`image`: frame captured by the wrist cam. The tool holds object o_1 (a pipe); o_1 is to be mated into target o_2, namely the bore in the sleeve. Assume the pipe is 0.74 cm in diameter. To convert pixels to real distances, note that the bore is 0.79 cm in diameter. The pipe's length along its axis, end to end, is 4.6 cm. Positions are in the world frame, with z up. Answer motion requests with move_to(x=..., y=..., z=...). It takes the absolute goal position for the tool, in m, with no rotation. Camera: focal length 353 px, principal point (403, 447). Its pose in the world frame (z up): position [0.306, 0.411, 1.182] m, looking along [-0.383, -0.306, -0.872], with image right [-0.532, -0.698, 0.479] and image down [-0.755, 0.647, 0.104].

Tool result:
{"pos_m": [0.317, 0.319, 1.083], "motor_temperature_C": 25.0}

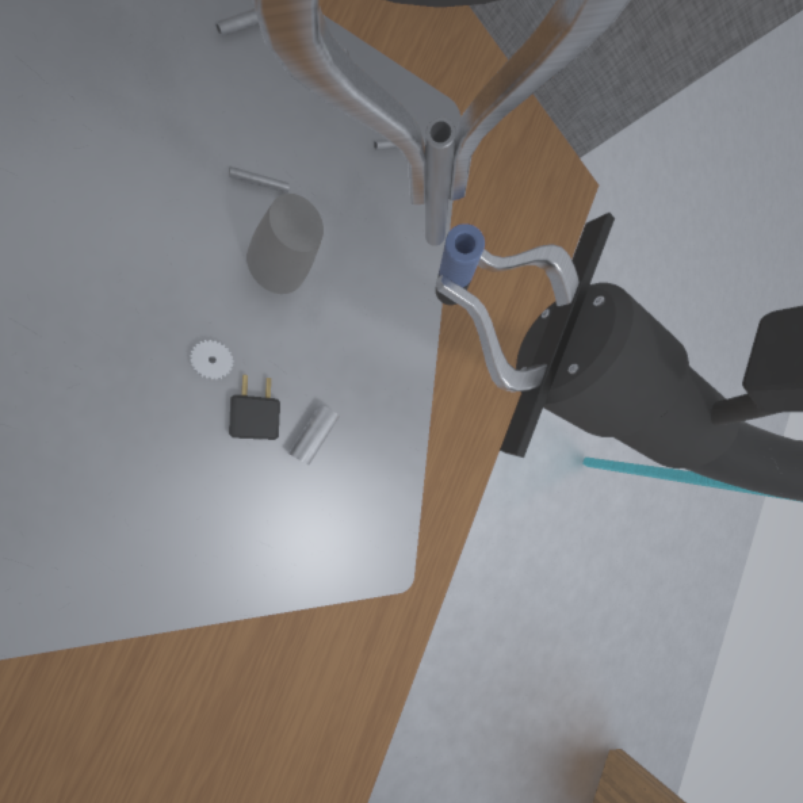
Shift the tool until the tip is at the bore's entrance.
move_to(x=0.309, y=0.312, z=1.088)
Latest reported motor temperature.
25.0 C
